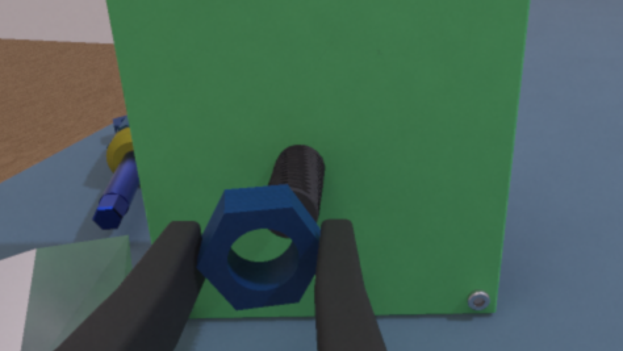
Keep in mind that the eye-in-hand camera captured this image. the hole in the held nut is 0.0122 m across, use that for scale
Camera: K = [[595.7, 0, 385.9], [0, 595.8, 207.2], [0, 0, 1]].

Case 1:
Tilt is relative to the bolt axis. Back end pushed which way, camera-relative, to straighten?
Away from the camera.
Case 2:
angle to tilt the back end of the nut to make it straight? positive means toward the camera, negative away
-4°
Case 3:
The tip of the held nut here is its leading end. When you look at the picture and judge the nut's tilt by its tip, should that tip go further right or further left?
The tip should go further right.
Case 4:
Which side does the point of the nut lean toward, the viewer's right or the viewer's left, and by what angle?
The viewer's left, 10°
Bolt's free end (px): (289, 214)
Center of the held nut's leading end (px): (260, 233)
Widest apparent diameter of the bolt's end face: 58 px
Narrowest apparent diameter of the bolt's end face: 50 px
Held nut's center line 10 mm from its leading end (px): (263, 259)
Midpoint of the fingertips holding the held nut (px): (263, 250)
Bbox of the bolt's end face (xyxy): [260, 188, 318, 239]
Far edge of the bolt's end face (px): (282, 238)
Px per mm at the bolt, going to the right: 5.0
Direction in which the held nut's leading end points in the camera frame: [-0.23, -0.42, 0.88]
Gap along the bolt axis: 8.6 mm
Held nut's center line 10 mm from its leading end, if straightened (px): (252, 261)
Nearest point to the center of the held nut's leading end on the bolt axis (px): (284, 235)
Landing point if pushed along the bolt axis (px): (266, 212)
